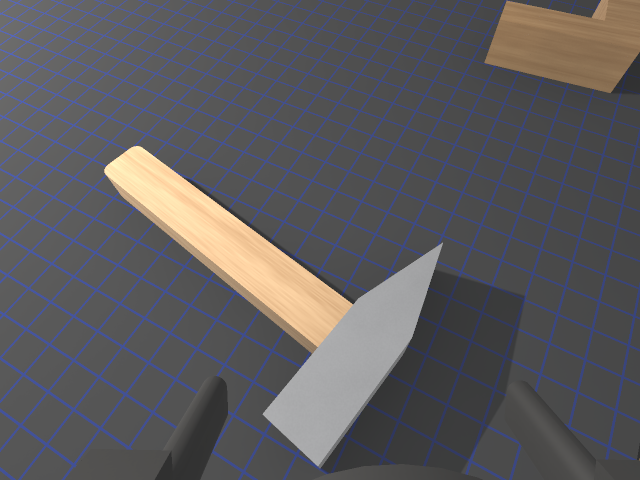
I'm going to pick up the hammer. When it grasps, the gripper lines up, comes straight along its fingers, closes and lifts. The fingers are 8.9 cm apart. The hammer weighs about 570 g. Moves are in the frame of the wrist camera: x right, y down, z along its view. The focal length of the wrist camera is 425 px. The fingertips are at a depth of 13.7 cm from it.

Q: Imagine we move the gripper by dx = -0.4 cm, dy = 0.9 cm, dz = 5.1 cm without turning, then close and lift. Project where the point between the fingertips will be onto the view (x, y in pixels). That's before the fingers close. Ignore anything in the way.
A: (343, 376)

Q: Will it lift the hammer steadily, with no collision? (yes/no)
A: yes

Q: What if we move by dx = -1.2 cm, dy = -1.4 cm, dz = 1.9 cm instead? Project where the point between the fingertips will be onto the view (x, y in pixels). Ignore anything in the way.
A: (328, 342)

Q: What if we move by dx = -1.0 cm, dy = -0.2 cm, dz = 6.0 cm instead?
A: (330, 347)
